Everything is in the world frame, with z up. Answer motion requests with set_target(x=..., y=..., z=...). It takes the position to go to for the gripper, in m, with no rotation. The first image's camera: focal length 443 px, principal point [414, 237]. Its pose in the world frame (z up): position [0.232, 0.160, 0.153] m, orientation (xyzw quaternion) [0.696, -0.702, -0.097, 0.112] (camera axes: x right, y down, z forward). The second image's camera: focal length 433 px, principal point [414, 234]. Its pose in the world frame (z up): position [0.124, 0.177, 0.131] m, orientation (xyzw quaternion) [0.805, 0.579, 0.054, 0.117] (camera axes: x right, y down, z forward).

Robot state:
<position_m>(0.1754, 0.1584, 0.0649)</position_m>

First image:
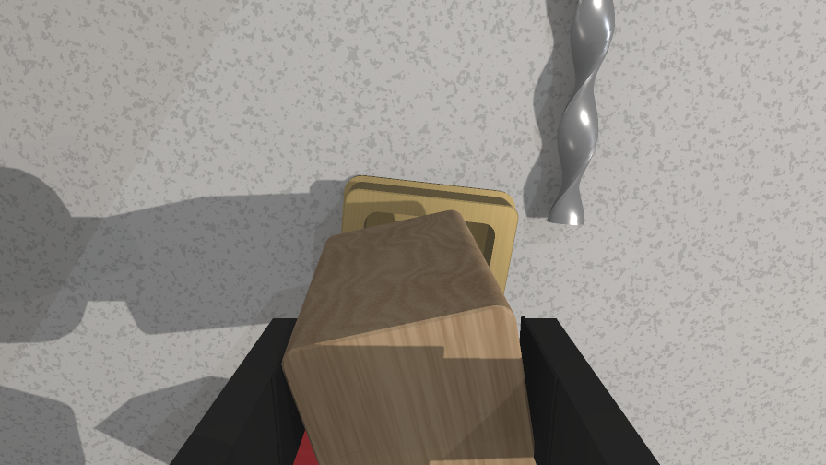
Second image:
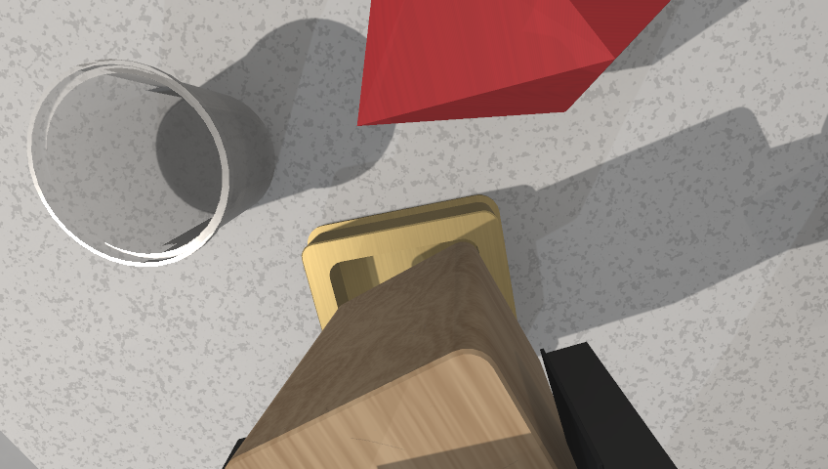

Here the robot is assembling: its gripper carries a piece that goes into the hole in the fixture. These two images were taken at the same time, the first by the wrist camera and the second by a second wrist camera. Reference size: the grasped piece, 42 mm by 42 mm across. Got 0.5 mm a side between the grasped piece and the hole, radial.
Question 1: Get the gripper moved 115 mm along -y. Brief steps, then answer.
Now at (0.1754, 0.1584, 0.0649)
Move by (0.0000, -0.1150, 0.0000)
x: 0.1754 + 0.0000 = 0.1754
y: 0.1584 - 0.1150 = 0.0434
z: 0.0649 + 0.0000 = 0.0649
Final answer: set_target(x=0.1754, y=0.0434, z=0.0649)
